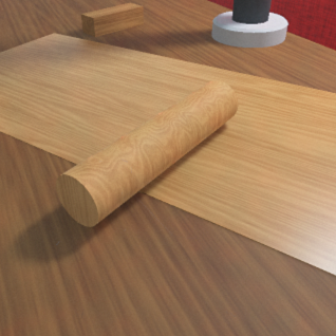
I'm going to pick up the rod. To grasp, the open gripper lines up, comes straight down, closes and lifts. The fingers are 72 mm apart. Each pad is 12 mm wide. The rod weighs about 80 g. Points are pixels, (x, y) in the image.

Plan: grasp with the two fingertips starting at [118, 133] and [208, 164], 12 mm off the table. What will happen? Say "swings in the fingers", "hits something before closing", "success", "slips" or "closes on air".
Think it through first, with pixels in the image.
Way in: clear.
The fingers overlap it by 22 mm from their tips.
Width at the pads: 34 mm
Once gripped, the pads press on it about 5° from head-on.
Weight: about 80 g
Center of mass: [160, 142], 1 mm horizontally from the middle of where it's gripped
The pads can hold that.
Answer: success
